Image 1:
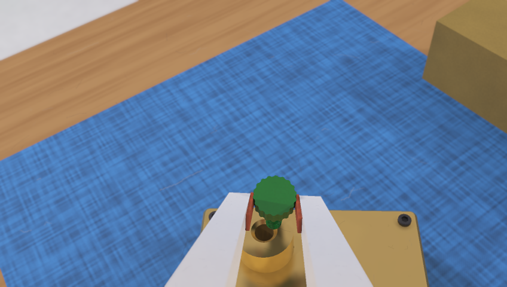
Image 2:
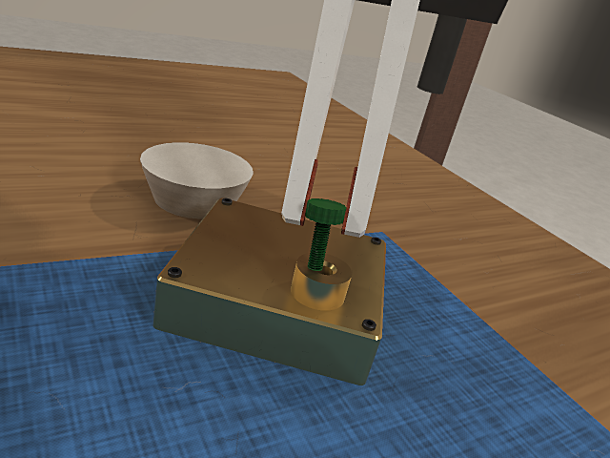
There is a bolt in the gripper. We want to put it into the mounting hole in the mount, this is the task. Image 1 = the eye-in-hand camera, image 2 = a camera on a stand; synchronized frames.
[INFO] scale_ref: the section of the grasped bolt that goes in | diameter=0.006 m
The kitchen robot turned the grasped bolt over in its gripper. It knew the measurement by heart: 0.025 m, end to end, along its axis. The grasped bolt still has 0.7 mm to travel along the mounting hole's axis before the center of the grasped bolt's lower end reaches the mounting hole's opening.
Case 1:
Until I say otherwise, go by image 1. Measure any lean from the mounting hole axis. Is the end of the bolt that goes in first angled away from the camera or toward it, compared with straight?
away
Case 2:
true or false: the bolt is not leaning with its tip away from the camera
false
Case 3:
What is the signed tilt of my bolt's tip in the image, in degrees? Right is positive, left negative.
-2°
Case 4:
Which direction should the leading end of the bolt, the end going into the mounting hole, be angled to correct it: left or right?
right
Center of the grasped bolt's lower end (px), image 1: (273, 222)
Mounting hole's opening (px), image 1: (264, 230)
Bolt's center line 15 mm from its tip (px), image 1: (274, 207)
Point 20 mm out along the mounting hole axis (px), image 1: (260, 200)
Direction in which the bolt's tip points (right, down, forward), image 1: [0.02, 0.50, 0.87]
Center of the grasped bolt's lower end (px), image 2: (314, 268)
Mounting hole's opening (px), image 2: (324, 267)
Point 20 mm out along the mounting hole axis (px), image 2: (336, 222)
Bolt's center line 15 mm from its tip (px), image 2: (321, 230)
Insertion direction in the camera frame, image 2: [-0.20, 0.86, 0.46]
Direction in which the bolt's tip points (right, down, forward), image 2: [-0.17, 0.94, 0.29]
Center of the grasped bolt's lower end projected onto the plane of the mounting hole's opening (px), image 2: (314, 269)
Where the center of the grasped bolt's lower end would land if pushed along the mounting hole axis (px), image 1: (273, 223)
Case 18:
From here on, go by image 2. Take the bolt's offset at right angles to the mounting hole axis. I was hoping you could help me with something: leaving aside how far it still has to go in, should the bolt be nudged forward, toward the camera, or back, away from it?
back
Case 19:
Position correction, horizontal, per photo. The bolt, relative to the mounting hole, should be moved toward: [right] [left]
Right
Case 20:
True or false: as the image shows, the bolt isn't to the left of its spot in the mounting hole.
False
